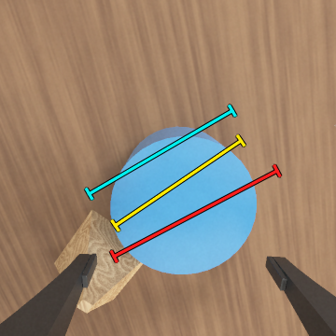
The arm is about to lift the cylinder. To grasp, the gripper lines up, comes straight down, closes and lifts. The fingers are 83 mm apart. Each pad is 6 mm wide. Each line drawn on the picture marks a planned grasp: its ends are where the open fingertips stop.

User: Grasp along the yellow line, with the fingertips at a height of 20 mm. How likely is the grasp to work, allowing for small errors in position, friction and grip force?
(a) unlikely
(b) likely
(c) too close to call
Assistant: b
